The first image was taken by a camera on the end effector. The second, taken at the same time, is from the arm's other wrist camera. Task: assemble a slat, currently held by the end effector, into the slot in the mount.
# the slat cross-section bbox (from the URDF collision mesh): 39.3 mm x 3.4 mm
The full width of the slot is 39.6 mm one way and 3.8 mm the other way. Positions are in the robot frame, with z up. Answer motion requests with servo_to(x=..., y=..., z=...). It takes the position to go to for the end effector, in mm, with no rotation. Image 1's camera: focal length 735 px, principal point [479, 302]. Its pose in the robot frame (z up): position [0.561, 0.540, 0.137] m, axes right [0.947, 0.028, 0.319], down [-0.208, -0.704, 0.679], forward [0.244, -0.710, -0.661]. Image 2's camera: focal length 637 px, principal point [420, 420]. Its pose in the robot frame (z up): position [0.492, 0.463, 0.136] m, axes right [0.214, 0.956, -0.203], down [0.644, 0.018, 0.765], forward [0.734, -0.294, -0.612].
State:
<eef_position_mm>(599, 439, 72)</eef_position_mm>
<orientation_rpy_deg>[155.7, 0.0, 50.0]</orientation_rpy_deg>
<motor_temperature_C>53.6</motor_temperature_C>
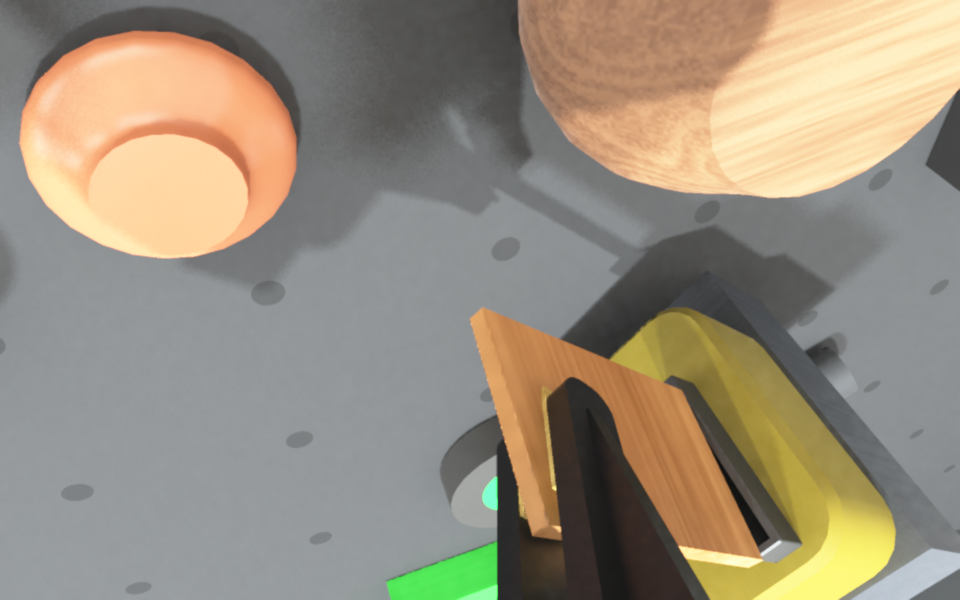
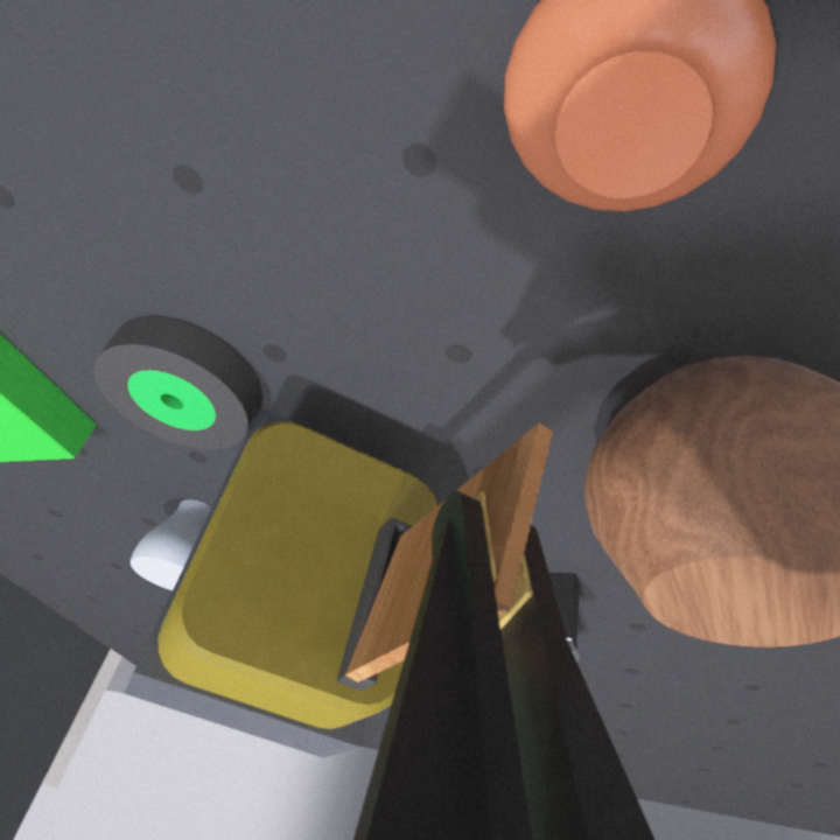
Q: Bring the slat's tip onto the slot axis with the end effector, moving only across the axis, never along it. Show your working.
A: Now at (599, 439, 72)
Move by (0, 0, -3)
x: 599 + 0 = 599
y: 439 + 0 = 439
z: 72 - 3 = 69
Answer: servo_to(x=599, y=439, z=69)
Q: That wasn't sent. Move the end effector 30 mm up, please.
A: servo_to(x=599, y=439, z=102)
